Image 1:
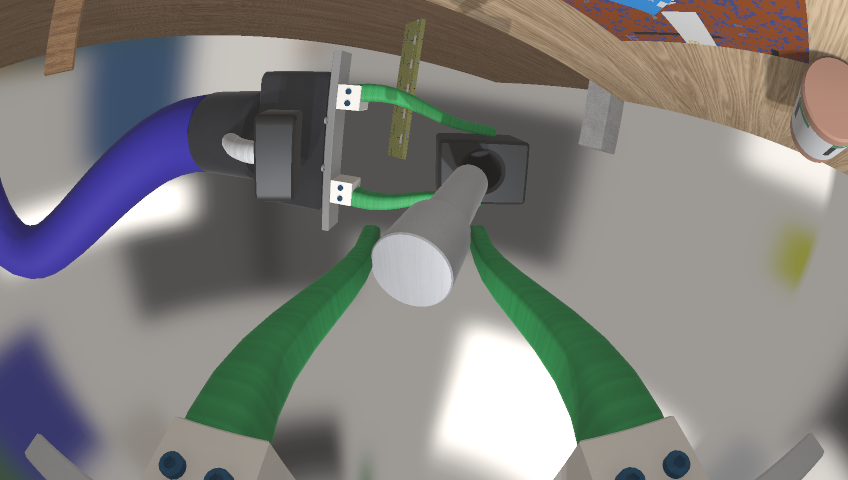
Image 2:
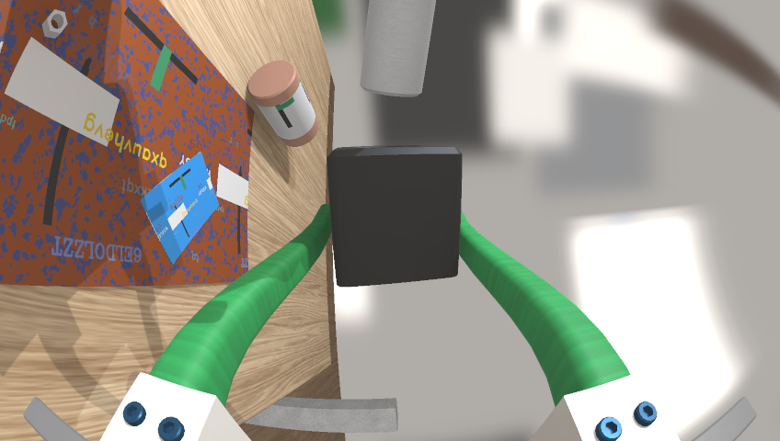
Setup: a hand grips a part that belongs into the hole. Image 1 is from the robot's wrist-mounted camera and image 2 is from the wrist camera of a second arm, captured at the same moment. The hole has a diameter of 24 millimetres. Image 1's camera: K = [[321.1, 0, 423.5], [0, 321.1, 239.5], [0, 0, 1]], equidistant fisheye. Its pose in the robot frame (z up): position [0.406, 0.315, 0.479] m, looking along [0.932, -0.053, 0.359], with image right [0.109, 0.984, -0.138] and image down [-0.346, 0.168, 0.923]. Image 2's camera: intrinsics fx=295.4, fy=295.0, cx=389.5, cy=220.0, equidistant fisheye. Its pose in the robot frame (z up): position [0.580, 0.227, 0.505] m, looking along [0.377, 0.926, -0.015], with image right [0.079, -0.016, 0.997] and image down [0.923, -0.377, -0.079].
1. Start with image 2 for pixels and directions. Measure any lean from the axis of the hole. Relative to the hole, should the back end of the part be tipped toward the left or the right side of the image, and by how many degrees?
Toward the left side, 8.0 degrees
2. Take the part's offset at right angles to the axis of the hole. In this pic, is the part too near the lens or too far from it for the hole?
Too near
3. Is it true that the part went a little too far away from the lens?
No
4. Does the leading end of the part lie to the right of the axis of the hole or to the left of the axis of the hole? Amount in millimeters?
Right, 3.1 mm
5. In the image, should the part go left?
Yes
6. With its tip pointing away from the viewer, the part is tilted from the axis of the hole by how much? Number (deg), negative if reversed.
18.8
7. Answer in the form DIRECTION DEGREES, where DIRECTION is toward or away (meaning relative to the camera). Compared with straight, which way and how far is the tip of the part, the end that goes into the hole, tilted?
away 18.8
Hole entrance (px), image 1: (482, 171)
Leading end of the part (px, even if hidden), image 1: (469, 182)
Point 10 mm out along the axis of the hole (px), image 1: (485, 175)
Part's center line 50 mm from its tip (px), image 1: (442, 222)
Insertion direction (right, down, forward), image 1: [0.00, -0.42, 0.91]
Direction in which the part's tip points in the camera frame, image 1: [0.33, -0.48, 0.81]
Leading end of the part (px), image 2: (390, 91)
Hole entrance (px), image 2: (382, 146)
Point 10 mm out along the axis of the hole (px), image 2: (382, 118)
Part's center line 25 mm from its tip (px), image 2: (400, 16)
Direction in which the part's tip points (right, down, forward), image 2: [-0.12, 0.82, 0.56]
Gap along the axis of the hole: 18.4 mm
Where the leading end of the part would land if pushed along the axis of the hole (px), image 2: (391, 146)
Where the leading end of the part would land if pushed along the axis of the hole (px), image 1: (465, 174)
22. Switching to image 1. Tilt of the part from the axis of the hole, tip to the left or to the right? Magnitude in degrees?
Right, 19.6°
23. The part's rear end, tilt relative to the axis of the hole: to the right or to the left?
Left
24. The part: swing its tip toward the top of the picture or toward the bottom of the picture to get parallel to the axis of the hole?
Down
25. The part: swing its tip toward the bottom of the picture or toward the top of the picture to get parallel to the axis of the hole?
Down
